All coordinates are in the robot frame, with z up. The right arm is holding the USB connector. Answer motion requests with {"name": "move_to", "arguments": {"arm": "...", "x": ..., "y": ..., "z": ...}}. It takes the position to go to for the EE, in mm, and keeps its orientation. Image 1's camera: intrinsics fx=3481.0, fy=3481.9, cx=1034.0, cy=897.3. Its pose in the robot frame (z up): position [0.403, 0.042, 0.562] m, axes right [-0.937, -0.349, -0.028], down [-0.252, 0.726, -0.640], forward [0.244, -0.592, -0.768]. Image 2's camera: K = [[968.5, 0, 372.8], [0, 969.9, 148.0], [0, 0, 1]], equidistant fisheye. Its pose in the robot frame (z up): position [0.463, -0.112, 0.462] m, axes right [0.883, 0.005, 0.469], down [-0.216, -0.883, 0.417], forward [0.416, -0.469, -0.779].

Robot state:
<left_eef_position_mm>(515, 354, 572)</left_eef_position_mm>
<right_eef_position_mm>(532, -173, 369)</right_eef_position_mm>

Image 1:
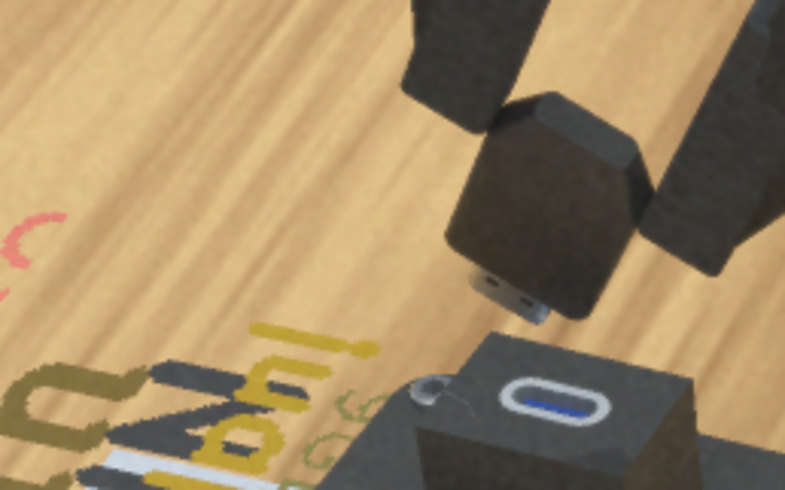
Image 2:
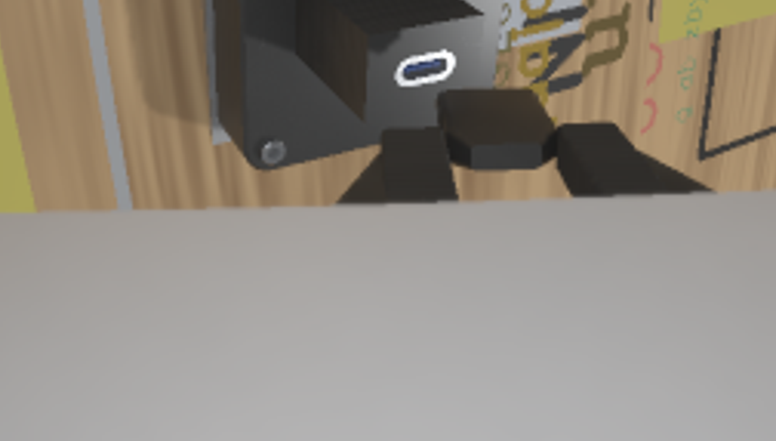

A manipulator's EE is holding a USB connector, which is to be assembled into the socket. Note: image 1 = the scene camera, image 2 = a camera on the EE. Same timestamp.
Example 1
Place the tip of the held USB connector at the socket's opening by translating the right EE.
{"name": "move_to", "arguments": {"arm": "right", "x": 528, "y": -172, "z": 358}}
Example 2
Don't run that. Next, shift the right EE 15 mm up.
{"name": "move_to", "arguments": {"arm": "right", "x": 532, "y": -173, "z": 384}}
